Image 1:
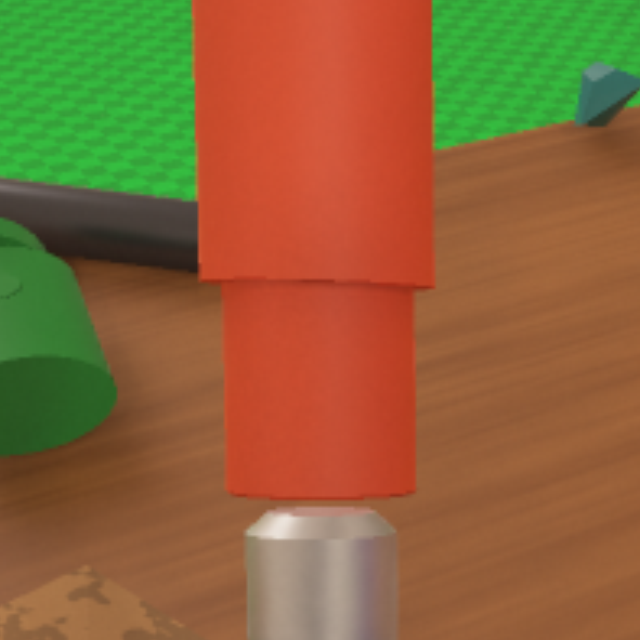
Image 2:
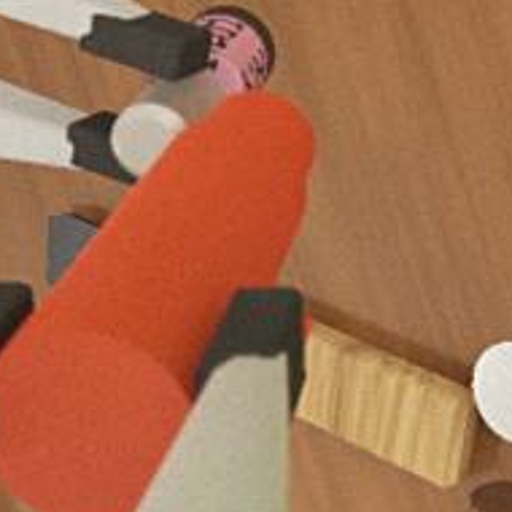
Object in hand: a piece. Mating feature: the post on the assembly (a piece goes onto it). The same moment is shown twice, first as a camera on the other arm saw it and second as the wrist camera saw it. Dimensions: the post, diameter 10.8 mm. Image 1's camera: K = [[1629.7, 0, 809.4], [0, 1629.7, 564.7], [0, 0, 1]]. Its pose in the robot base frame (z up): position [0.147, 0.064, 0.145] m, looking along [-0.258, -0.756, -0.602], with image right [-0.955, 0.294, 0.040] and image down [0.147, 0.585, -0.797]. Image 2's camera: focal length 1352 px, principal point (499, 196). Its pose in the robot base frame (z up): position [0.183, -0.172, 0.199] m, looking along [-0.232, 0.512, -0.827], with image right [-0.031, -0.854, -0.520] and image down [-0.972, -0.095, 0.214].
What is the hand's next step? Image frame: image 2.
Shift the piece 14.7 mm to the left and 0.5 mm toward the bottom of the picture. Then push it straight on.
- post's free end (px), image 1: (321, 511)
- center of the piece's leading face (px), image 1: (323, 493)
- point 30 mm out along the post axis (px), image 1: (314, 95)
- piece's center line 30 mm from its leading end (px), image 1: (316, 121)
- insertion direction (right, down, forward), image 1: [-0.02, 0.99, 0.12]
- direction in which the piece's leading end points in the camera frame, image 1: [-0.02, 0.99, 0.12]
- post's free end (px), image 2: (149, 146)
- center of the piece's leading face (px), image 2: (259, 144)
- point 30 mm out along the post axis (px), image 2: (75, 234)
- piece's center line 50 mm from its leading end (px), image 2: (158, 311)
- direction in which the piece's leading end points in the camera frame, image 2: [0.03, -0.36, 0.93]
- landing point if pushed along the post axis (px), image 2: (259, 143)
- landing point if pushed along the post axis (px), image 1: (323, 495)
